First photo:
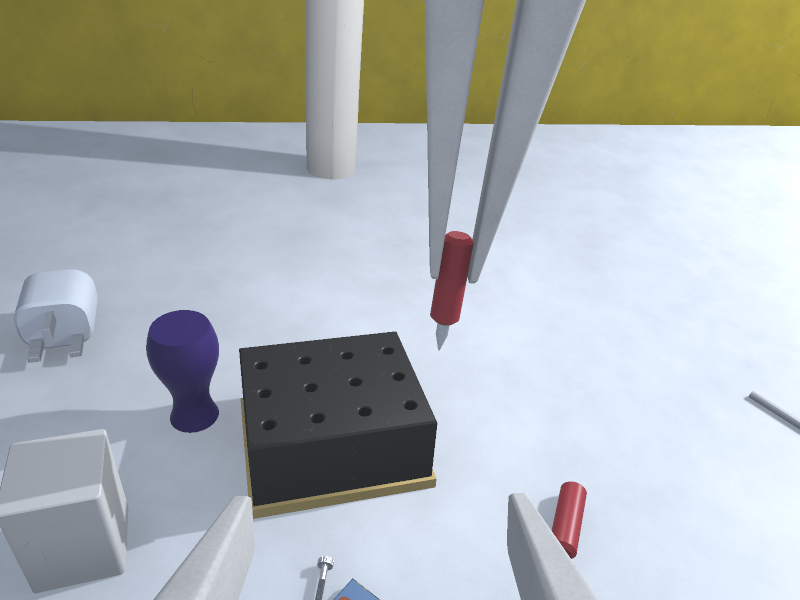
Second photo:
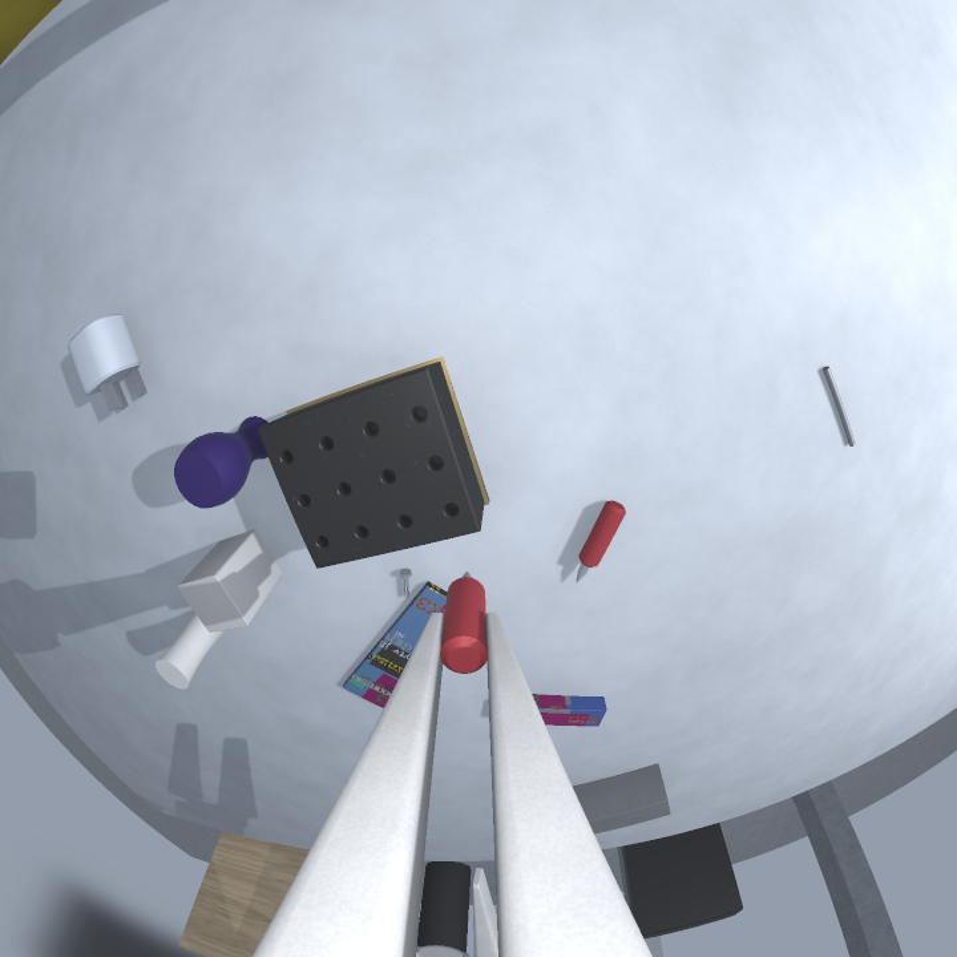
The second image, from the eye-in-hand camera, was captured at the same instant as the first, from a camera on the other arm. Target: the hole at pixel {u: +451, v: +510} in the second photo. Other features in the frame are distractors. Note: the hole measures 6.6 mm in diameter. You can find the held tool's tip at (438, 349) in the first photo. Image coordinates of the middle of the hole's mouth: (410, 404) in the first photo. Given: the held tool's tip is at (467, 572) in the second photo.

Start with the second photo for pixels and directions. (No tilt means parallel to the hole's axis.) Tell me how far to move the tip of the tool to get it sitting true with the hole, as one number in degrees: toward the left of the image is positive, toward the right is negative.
-2.7°

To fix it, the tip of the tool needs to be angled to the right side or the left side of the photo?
It needs to be angled to the right side.

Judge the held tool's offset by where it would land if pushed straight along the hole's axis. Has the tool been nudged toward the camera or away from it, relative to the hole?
Away from it

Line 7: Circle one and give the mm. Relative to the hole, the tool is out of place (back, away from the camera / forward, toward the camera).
Back, away from the camera, 5.8 mm

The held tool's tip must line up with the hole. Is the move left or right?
left

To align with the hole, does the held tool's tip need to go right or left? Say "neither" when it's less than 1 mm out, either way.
left

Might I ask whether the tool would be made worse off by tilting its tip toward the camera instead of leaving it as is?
No

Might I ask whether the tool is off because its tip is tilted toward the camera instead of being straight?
No
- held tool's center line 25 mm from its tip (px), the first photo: (447, 300)
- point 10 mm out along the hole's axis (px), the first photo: (411, 389)
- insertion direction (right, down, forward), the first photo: [-0.05, 0.85, 0.53]
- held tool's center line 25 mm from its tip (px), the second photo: (465, 605)
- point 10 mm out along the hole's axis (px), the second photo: (448, 519)
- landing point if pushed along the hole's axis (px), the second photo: (474, 527)
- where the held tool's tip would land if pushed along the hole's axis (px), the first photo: (431, 417)

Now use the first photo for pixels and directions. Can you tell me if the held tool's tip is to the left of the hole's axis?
no

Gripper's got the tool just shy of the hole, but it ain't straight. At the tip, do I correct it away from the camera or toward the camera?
Away
